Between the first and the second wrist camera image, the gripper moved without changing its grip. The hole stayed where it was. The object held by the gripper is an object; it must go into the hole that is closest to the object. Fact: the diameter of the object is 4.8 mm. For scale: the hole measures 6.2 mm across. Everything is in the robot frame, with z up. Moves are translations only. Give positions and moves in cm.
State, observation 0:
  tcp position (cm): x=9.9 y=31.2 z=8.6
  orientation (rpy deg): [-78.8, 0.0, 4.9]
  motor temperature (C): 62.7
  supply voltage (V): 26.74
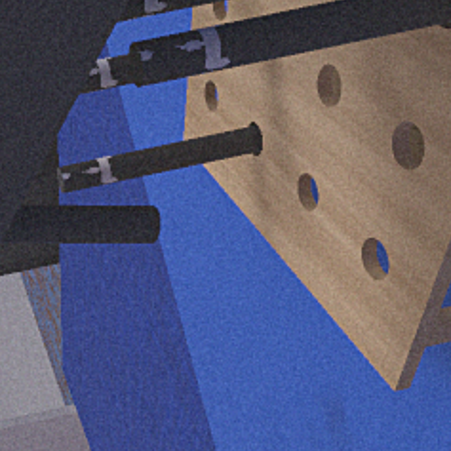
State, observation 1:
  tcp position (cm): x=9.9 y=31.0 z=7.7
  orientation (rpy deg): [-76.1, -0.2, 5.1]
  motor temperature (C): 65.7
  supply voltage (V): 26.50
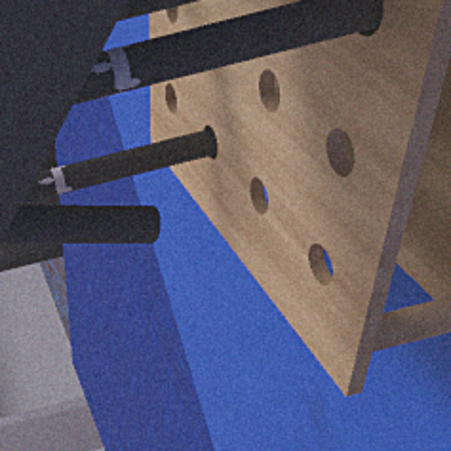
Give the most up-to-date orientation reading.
[-76.1, -0.2, 5.1]
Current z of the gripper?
7.7
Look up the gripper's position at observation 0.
x=9.9 y=31.2 z=8.6
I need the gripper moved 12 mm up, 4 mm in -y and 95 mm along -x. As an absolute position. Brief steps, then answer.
Now at x=9.9 y=31.0 z=7.7
Move by x=-9.5 y=-0.4 z=1.2
x: 9.9 - 9.5 = 0.4
y: 31.0 - 0.4 = 30.6
z: 7.7 + 1.2 = 8.9
Answer: x=0.4 y=30.6 z=8.9
